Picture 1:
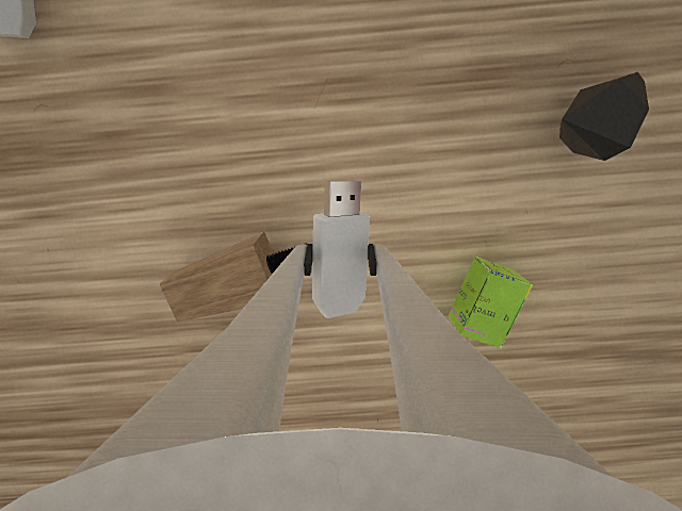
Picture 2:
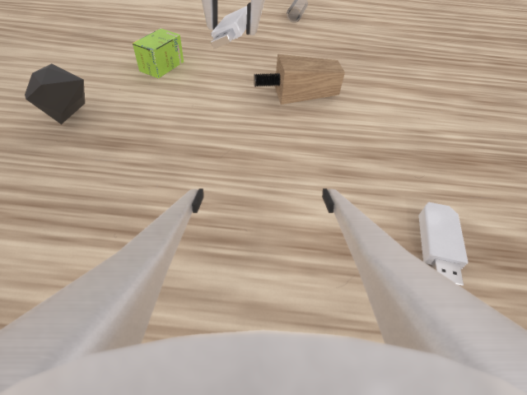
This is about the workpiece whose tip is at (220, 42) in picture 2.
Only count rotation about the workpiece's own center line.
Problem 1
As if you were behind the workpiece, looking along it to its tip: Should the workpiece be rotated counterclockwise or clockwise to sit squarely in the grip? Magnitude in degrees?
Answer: Counterclockwise, 28 deg

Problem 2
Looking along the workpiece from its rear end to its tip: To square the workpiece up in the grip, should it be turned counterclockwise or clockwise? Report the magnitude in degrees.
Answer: Counterclockwise, 28 deg

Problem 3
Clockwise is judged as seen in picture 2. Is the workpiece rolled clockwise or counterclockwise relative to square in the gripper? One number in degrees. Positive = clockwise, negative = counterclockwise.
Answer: -28

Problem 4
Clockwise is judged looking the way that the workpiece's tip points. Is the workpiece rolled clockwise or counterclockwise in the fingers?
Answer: Clockwise
